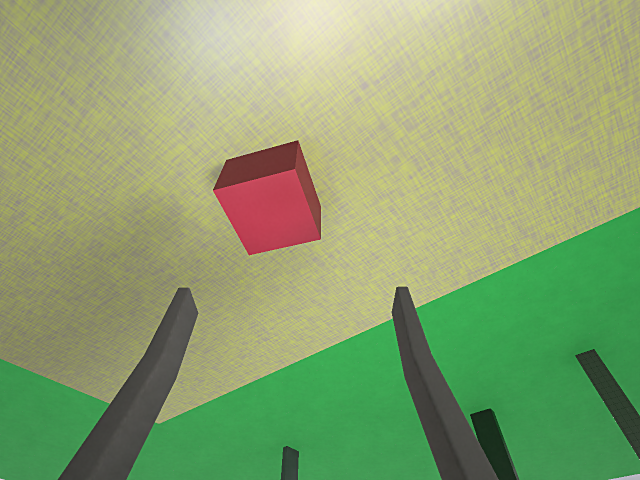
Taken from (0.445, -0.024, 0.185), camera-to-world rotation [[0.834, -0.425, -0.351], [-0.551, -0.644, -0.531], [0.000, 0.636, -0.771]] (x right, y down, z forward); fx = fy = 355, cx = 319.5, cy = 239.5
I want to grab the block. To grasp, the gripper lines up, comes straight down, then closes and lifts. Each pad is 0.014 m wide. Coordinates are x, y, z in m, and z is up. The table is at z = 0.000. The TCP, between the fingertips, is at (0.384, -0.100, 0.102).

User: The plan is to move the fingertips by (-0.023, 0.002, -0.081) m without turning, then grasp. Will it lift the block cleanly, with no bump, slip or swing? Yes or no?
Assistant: Yes

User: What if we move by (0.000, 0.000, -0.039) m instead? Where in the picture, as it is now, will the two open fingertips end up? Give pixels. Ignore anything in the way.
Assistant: (218, 233) and (379, 232)

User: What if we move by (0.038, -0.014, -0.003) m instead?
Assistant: (303, 278) and (509, 277)

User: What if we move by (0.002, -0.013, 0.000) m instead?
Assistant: (222, 318) and (412, 317)

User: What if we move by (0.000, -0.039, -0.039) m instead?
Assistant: (273, 284) and (415, 283)

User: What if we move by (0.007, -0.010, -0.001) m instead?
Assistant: (229, 307) and (423, 307)

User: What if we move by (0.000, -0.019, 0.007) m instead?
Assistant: (227, 343) and (419, 342)

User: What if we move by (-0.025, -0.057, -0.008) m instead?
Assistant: (248, 373) and (395, 372)

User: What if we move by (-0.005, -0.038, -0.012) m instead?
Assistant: (256, 331) and (416, 330)
